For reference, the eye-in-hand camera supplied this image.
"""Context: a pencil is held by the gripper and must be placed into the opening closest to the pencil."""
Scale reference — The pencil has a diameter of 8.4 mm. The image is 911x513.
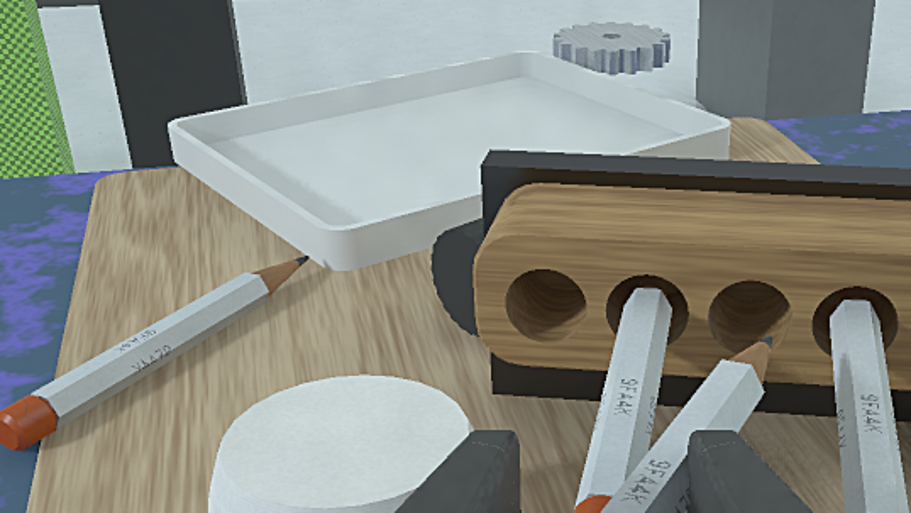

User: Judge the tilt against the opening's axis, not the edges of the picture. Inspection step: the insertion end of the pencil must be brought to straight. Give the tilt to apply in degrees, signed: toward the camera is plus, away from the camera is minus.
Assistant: 7°

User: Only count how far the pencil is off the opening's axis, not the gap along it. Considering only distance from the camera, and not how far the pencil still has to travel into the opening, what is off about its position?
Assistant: It is too close to the camera

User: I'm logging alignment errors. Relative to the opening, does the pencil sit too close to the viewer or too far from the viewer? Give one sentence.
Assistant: It sits too close to the viewer.

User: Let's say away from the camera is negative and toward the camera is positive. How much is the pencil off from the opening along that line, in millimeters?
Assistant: +9 mm

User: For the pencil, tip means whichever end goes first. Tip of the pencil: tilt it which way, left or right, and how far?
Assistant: 14° to the left

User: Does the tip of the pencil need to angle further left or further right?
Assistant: Further left

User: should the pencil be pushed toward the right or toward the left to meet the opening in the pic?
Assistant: toward the left

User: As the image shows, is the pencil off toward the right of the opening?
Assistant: Yes
